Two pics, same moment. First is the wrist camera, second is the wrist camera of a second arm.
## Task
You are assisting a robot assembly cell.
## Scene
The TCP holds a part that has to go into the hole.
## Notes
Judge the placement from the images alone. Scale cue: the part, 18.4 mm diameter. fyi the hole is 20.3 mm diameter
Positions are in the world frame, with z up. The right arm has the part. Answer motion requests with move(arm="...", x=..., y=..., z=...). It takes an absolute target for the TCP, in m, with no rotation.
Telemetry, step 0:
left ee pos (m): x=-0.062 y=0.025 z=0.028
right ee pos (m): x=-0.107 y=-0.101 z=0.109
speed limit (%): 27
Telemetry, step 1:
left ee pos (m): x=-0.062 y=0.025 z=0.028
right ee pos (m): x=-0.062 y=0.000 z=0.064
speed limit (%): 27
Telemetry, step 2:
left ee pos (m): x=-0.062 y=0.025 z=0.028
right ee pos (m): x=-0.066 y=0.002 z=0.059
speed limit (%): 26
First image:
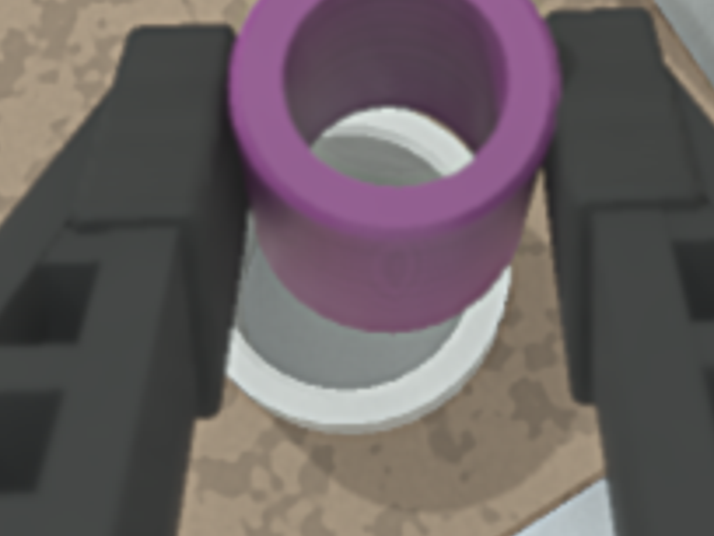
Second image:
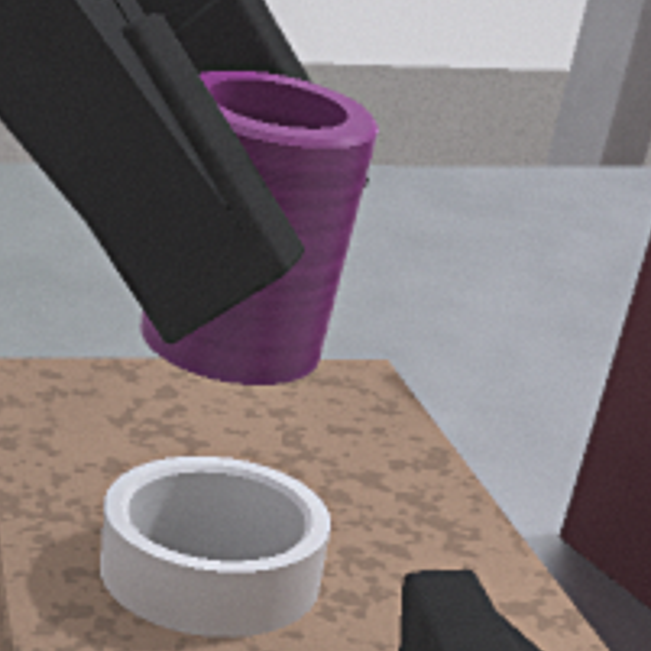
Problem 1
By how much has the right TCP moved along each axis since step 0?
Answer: x=0.041 y=0.103 z=-0.050
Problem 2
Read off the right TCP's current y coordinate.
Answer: 0.002 m
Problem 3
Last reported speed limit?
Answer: 26%
